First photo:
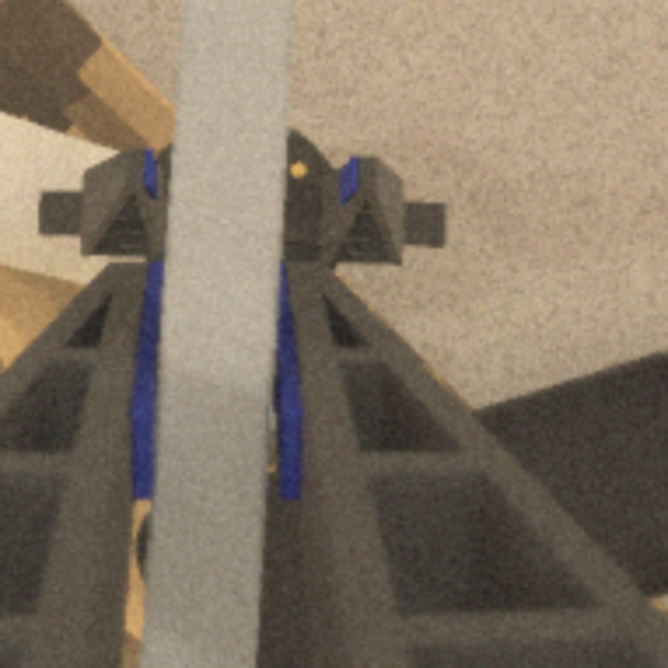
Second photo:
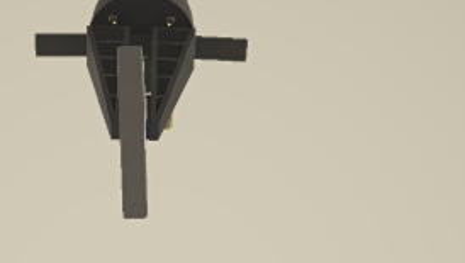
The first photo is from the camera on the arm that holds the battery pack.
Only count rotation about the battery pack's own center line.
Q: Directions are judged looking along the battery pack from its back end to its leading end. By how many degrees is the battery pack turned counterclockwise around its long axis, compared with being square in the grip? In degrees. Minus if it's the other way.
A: -4

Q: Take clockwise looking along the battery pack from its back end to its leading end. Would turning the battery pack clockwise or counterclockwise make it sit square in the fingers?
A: Counterclockwise

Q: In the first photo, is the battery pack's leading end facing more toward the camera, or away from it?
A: Away
